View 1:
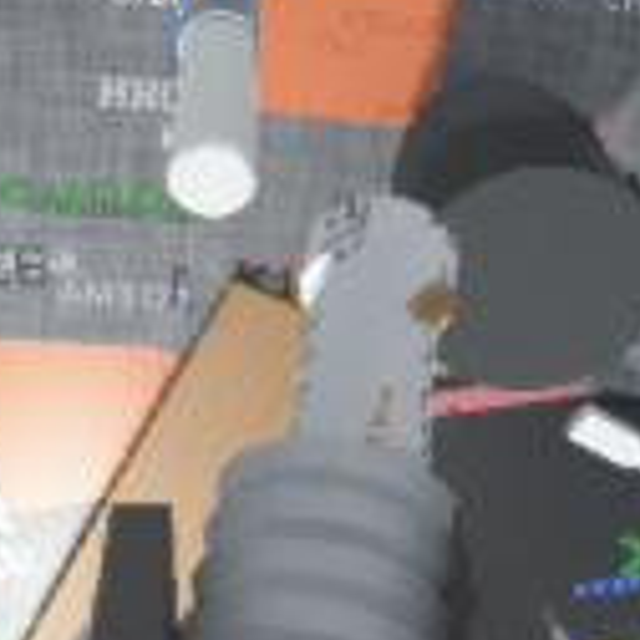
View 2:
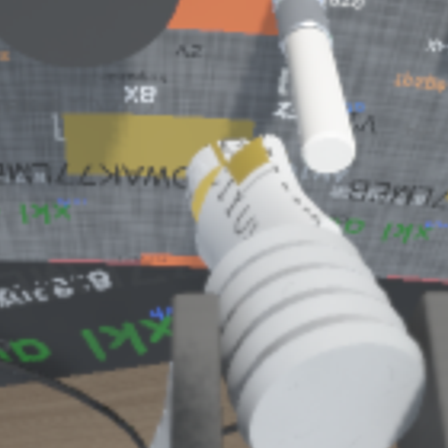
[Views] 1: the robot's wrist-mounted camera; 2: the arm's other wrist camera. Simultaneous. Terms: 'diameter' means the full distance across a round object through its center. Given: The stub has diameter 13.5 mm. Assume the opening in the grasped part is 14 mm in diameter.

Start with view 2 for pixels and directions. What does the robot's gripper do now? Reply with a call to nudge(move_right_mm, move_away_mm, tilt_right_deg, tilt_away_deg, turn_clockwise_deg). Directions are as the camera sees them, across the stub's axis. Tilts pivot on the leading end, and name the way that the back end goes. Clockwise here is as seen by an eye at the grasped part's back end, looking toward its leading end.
nudge(24.1, 7.1, -13, 12, 0)
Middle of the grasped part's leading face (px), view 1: [384, 247]
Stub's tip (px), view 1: [212, 180]
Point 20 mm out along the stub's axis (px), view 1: [209, 249]
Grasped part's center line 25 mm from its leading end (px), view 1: [361, 380]
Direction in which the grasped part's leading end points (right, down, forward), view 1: [0.20, -0.87, 0.46]
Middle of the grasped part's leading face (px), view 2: [229, 179]
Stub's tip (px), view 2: [329, 155]
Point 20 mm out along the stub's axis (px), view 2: [339, 211]
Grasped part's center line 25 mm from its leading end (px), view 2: [257, 236]
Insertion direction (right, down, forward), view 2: [-0.02, -0.84, 0.54]
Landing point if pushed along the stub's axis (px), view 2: [227, 143]
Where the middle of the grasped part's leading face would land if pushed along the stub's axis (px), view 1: [376, 202]
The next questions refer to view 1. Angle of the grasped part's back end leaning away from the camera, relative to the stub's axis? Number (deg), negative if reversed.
12
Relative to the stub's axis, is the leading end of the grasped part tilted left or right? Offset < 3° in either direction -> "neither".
Right
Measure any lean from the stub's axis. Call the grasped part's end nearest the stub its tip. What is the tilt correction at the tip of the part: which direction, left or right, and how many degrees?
Left, 13°
